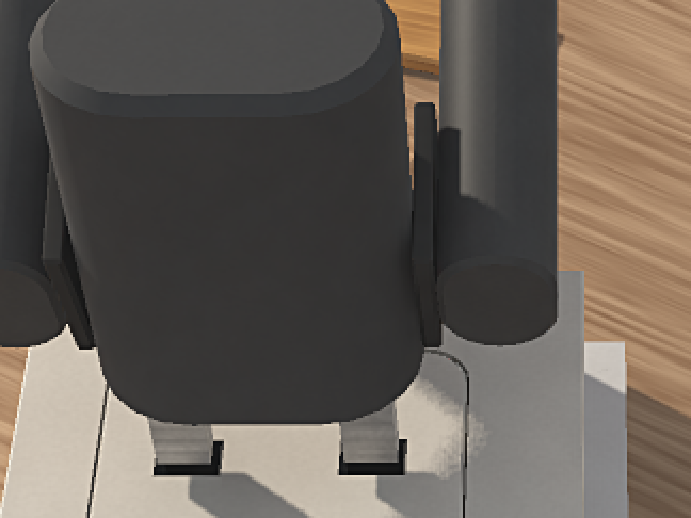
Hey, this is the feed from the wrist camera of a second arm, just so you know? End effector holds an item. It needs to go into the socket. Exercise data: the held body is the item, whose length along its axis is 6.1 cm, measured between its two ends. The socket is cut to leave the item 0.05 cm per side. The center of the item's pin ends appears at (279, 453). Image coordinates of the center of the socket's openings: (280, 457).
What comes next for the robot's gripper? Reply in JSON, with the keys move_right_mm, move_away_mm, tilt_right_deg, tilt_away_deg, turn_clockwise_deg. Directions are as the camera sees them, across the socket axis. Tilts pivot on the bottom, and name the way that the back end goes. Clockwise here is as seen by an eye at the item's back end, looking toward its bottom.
{"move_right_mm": 0.1, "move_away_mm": 1.2, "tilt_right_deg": 0, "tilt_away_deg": -1, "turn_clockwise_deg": 0}
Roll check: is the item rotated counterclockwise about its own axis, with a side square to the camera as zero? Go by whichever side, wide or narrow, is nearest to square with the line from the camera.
No
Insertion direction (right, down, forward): [0.00, 0.56, 0.83]
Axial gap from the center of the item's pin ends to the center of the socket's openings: 2 mm
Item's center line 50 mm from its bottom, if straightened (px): (226, 122)
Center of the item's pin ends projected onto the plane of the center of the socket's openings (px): (280, 465)
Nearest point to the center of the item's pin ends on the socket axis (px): (279, 445)
